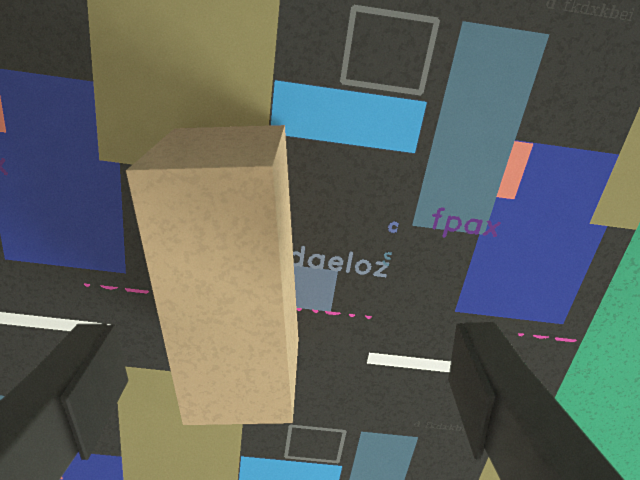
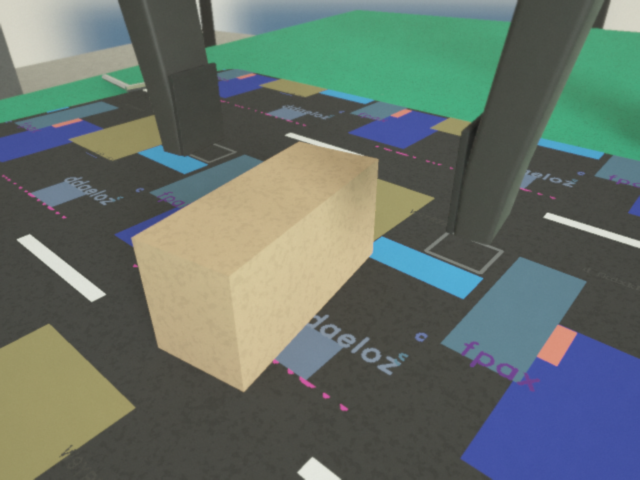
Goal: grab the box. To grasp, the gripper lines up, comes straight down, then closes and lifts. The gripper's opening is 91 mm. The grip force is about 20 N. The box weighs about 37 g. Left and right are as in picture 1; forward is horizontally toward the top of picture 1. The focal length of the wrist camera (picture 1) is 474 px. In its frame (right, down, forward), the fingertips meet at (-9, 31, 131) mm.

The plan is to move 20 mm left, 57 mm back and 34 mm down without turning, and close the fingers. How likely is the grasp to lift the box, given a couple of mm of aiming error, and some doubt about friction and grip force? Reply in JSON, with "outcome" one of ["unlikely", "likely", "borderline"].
{"outcome": "unlikely"}

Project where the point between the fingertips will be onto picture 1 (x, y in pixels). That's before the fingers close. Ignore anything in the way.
(246, 409)
